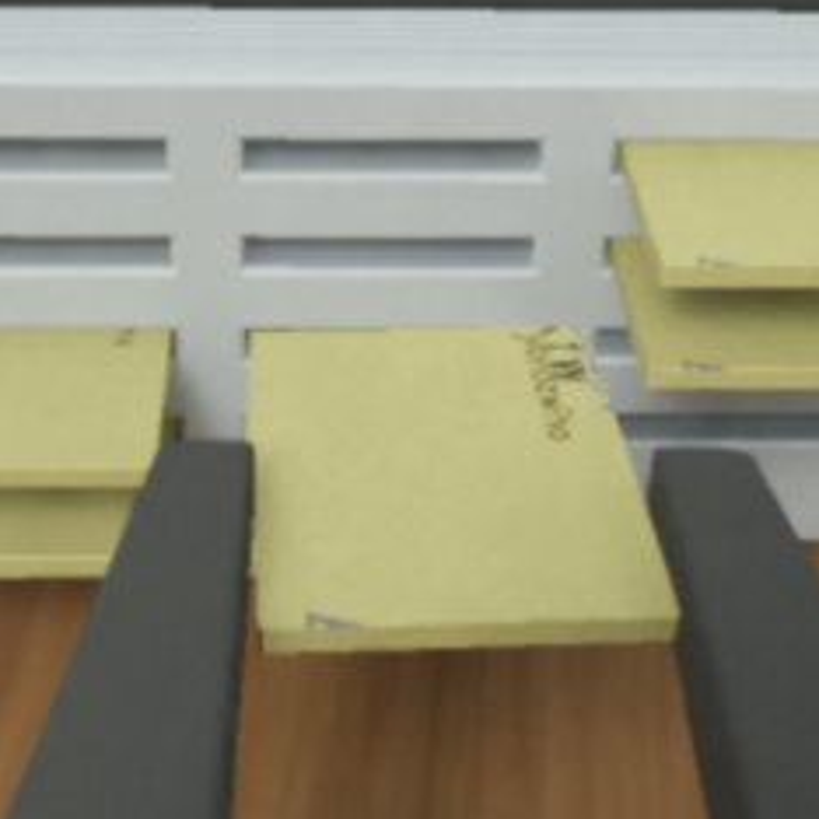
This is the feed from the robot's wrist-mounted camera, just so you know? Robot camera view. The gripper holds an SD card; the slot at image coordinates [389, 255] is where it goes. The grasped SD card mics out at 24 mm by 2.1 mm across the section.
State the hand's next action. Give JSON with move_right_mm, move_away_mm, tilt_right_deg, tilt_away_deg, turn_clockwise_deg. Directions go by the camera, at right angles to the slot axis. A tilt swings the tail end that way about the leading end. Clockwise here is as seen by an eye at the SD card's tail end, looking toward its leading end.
{"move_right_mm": -1.7, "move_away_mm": 6.1, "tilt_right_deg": -2, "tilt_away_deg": 0, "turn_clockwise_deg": 0}
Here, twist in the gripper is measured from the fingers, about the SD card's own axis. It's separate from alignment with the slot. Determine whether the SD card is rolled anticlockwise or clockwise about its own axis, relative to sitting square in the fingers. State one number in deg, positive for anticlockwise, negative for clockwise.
0
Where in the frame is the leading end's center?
(419, 340)
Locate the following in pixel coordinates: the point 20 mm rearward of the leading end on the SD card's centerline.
(448, 507)
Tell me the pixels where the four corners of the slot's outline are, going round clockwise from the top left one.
(243, 240), (536, 240), (533, 271), (244, 271)
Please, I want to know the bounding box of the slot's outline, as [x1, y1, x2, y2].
[243, 240, 536, 271]
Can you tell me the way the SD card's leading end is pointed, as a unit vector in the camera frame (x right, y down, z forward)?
[-0.07, -0.53, 0.85]
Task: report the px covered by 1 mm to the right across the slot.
11.7
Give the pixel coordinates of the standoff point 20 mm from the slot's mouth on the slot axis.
(400, 385)
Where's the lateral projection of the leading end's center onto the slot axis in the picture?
(402, 411)
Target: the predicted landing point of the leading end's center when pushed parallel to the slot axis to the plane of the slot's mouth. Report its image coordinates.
(403, 190)
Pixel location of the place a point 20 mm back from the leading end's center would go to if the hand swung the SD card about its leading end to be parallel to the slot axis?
(436, 510)
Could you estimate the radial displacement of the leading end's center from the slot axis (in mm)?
6.3
